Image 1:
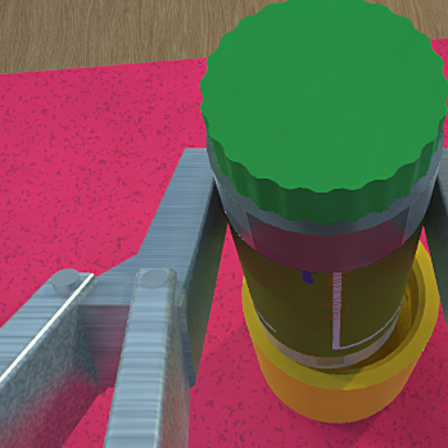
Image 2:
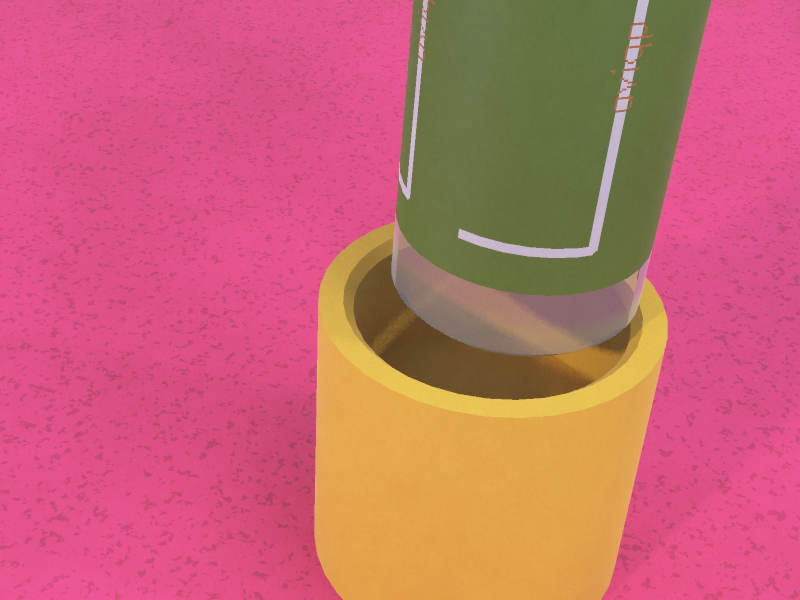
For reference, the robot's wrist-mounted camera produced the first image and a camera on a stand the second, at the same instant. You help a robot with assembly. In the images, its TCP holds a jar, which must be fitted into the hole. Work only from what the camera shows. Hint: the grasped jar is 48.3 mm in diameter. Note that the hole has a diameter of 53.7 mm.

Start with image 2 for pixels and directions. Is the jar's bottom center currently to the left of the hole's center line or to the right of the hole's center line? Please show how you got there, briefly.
Bottom at (514, 284), hole at (492, 302)
Gap along the axis ≈ 1.7 mm
Pushed straight in, it lands at (513, 291)
Its miss has a component of 18.8 px to the right
Scale that way ≈ 5.17 px/mm
Offset = 18.8 / 5.17 = 3.6 mm
Answer: right

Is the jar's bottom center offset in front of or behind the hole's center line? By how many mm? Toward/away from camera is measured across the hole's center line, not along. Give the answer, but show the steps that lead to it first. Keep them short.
Image 2: bottom at (514, 284), hole at (492, 302)
Image 1: bottom at (327, 298), hole at (340, 289)
Let g be the gap along the axis, d the offset away from image 2's camera, and s the offset to the right in image 2
s ≈ 3.6 mm
In image 2 it looks 4.0 mm out along the axis: 0.82 g + 0.58 d - 0.01 s = 4.0
In image 1 it looks -3.3 mm out along the axis: 0.34 g - 0.93 d + 0.09 s = -3.3
Solving: g = 1.7 mm, d = 4.5 mm
Answer: behind, 4.5 mm

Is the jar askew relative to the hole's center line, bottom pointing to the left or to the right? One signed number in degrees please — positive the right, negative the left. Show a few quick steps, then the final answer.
Bottom at (514, 284)
50 mm back along its center line: (551, 46)
If it were straight, that would be at (545, 44)
The difference has a component of 6.2 px to the right
At about 5.9 px/mm, that's 6.2 / 5.9 = 1.1 mm
Its top leans asin(1.1 / 50) = 1° that way, so its bottom points to the left
Answer: -1

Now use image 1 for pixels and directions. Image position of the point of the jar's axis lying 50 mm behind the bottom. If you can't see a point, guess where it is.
(326, 233)

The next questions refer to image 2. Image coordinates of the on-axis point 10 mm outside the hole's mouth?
(497, 259)

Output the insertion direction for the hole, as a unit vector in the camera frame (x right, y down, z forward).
[-0.05, 0.81, 0.58]

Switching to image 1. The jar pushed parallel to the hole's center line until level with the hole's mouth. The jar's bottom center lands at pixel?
(327, 299)

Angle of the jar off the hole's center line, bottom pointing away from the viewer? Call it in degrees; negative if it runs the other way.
-1
